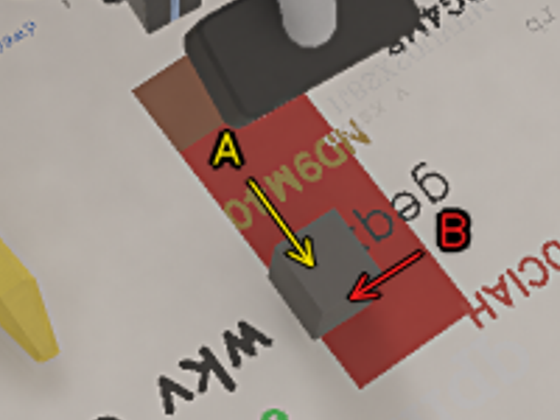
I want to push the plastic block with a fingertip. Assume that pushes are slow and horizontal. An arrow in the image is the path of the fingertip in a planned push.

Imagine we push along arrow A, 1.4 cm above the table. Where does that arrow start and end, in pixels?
From (250, 181) to (311, 264)

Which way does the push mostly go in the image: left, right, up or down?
down

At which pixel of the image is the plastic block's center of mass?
(323, 275)

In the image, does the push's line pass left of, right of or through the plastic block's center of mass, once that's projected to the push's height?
Through it

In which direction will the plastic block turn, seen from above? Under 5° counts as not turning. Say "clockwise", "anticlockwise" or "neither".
neither
